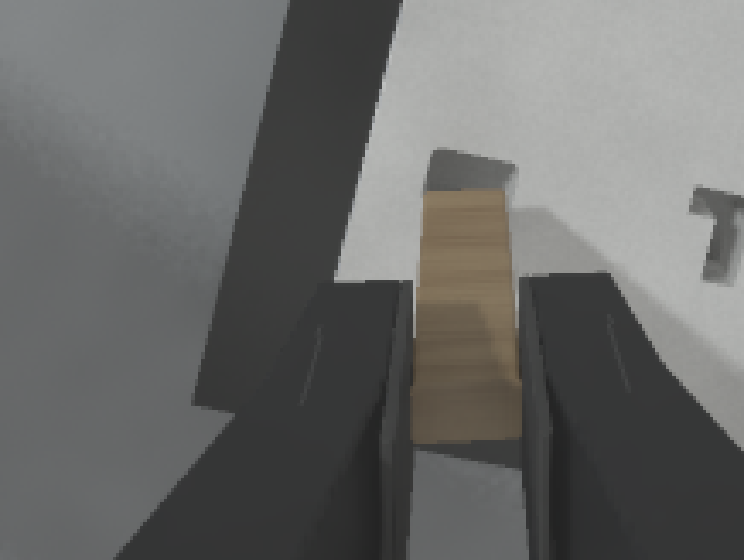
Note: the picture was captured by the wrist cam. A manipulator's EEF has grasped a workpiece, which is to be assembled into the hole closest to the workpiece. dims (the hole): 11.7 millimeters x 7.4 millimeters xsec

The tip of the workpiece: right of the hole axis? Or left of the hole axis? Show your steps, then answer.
Tip at (464, 213), hole at (470, 183)
Gap along the axis ≈ 5.7 mm
Pushed straight in, it lands at (464, 200)
Its miss has a component of 6.0 px left
Scale that way ≈ 7.79 px/mm
Offset = 6.0 / 7.79 = 0.8 mm
Answer: left
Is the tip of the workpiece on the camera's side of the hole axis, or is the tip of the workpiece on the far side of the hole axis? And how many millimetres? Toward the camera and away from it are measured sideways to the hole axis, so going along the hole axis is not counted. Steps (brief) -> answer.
Tip at (464, 213), hole at (470, 183)
Gap along the axis ≈ 5.7 mm
Pushed straight in, it lands at (464, 200)
Its miss has a component of 16.3 px away from the camera
Scale that way ≈ 7.69 px/mm
Offset = 16.3 / 7.69 = 2.1 mm
Answer: far side, 2.1 mm
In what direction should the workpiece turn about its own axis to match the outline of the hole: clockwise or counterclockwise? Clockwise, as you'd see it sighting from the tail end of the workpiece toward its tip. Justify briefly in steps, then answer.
Across its tip, its midline runs from (423, 214) to (506, 211)
Matched to the hole, that would run from (424, 204) to (504, 221)
So it's rolled about 14° counterclockwise
Answer: clockwise
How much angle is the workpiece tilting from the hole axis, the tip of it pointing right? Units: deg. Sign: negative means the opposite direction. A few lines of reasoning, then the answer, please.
Tip at (464, 213)
30 mm back along its center line: (466, 332)
If it were straight, that would be at (465, 299)
The difference has a component of 0.3 px right
At about 9.81 px/mm, that's 0.3 / 9.81 = 0.0 mm
Its tail end leans asin(0.0 / 30) = 0° that way
Answer: 0
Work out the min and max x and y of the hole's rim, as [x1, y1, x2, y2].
[419, 145, 521, 220]
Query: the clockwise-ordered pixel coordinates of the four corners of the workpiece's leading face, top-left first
(423, 191), (506, 188), (506, 234), (423, 237)
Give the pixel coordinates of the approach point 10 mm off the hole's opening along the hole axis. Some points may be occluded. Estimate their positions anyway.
(471, 205)
